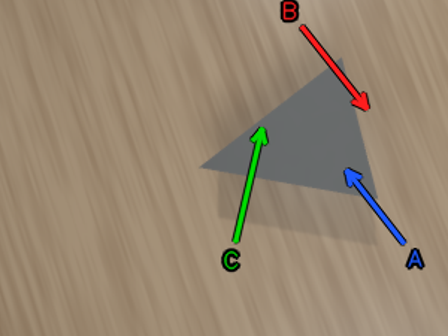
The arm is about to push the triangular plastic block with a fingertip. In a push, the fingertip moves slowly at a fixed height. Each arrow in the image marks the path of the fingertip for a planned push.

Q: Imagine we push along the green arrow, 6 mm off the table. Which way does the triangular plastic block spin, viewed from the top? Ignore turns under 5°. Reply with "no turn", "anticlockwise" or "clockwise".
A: clockwise

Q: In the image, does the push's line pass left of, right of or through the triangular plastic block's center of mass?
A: Left of it

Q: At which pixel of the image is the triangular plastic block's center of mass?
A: (307, 142)

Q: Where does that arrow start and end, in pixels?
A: From (235, 240) to (261, 129)
